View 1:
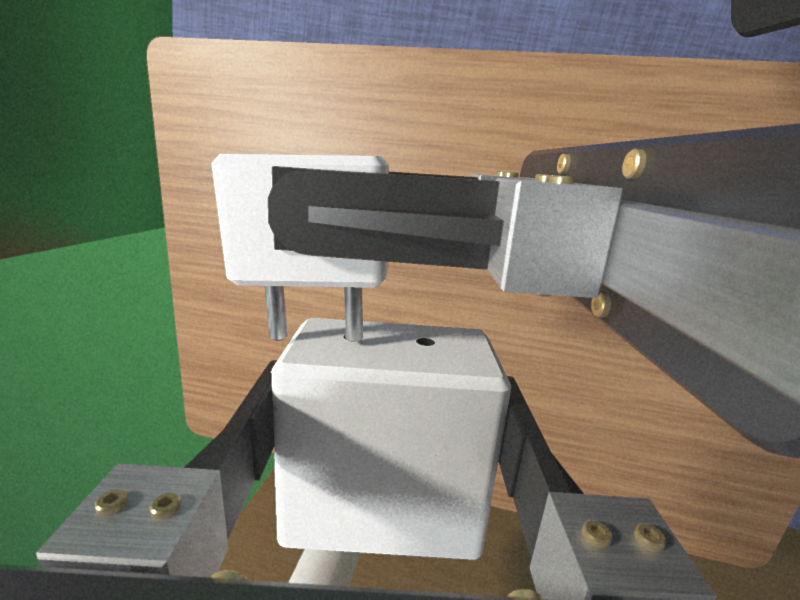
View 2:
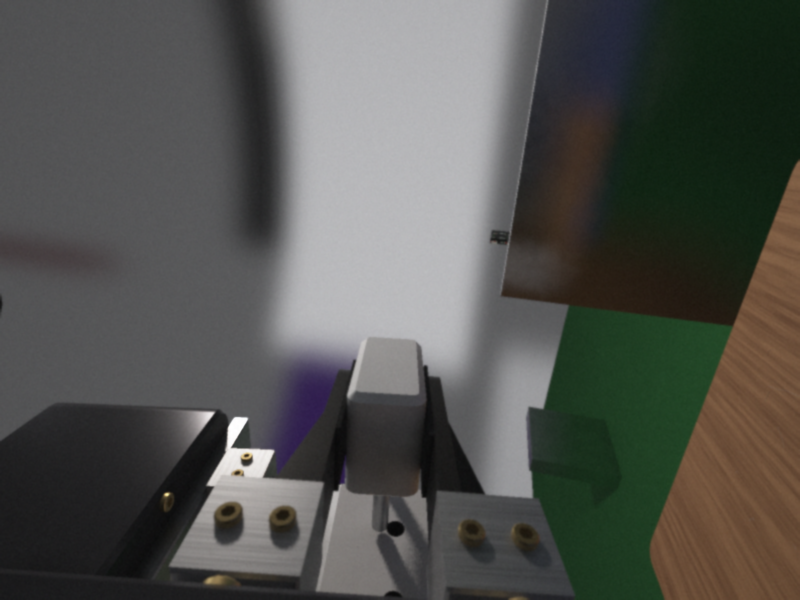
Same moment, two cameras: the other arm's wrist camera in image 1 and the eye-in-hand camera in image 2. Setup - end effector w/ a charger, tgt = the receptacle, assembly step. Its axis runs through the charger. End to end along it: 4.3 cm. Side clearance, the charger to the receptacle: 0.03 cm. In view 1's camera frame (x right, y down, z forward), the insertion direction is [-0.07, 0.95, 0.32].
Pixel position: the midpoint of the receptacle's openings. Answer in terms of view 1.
[389, 339]

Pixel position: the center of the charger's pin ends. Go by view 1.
[316, 338]

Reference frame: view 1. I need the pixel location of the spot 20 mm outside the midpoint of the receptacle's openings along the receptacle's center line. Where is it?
[394, 265]

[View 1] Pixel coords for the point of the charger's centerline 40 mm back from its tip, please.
[306, 171]

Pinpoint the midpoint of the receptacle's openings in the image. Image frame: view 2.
[394, 562]

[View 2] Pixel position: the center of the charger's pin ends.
[381, 499]

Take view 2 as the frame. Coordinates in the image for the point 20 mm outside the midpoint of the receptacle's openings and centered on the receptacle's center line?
[400, 499]

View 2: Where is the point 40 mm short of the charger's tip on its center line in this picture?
[389, 373]

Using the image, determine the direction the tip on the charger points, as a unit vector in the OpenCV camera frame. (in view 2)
[-0.06, 0.96, 0.29]

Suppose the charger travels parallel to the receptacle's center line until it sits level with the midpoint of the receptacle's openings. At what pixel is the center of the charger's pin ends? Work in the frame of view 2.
[381, 501]

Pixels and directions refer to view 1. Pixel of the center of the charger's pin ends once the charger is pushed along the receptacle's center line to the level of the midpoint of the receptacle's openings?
[316, 341]

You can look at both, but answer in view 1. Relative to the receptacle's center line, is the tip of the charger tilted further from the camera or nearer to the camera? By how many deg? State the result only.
Further, 1°

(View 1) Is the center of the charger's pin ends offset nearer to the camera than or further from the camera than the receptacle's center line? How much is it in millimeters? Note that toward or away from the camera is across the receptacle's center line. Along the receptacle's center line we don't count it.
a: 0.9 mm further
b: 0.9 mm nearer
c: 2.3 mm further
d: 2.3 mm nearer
d

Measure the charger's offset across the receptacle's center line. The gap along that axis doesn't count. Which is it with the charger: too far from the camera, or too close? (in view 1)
Too close to the camera, 2.3 mm.

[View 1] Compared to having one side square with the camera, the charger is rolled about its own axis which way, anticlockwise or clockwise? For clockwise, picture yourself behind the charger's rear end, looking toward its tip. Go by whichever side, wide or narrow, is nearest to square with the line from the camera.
Clockwise

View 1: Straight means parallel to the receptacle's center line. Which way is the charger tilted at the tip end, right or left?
Right

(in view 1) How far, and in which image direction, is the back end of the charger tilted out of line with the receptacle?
3° to the left
